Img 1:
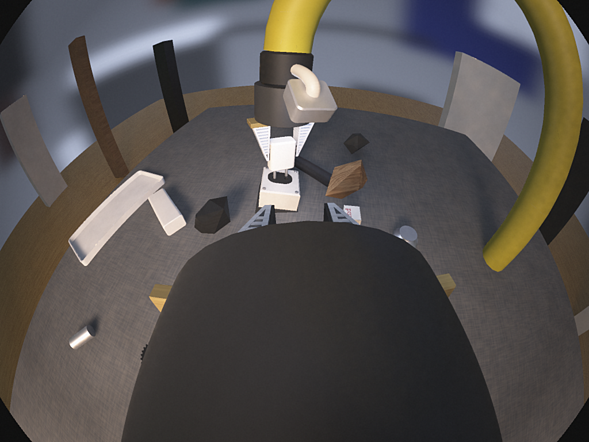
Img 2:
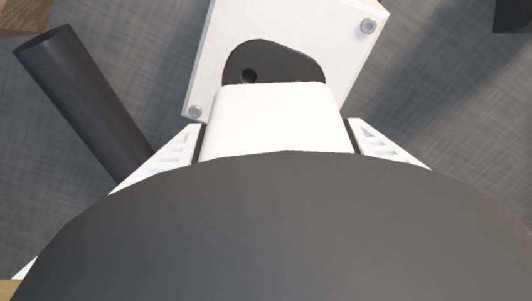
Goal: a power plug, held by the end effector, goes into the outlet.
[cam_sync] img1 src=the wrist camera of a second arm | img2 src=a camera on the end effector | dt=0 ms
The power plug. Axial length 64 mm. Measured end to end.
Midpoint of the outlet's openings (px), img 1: (280, 177)
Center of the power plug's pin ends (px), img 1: (280, 177)
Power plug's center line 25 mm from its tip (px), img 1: (281, 163)
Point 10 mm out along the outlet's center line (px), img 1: (280, 172)
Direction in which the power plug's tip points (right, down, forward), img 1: [-0.07, 0.68, 0.73]
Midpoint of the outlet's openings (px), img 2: (273, 85)
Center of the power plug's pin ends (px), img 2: (271, 86)
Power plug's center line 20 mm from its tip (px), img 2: (273, 112)
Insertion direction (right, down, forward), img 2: [0.09, -0.52, 0.85]
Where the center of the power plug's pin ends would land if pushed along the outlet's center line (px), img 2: (271, 85)
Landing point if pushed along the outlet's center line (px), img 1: (280, 177)
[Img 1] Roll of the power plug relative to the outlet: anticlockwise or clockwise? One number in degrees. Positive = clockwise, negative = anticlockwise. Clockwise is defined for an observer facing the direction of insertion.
-21.6
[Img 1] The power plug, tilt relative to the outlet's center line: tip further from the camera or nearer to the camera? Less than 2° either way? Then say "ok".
ok
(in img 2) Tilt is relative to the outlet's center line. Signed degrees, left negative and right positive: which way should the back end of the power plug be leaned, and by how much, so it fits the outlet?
-5.8°
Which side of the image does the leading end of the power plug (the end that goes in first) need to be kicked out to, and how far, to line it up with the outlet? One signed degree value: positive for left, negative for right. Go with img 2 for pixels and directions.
-5.8°
